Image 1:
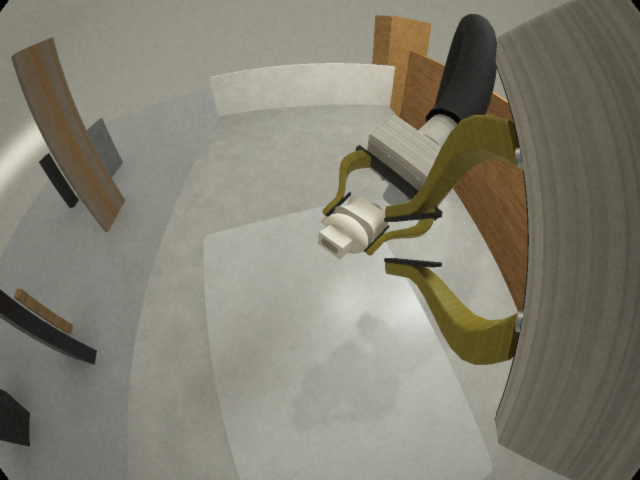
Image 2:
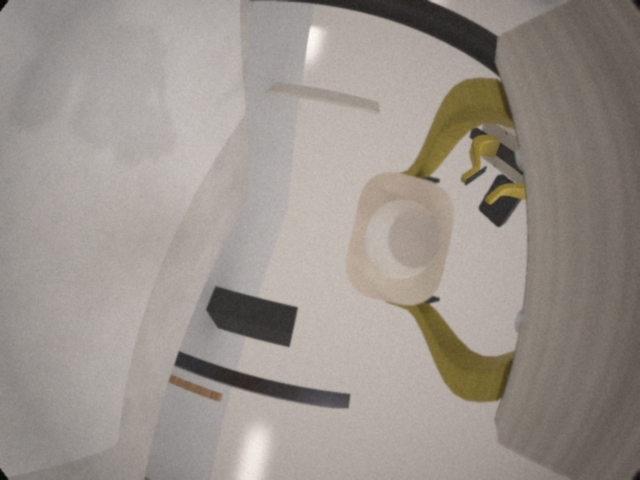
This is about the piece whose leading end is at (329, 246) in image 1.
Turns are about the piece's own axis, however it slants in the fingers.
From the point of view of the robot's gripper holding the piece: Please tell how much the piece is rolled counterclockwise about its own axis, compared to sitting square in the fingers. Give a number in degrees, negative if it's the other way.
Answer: -13
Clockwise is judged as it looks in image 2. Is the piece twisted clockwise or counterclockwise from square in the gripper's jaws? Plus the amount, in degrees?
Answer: clockwise, 13°
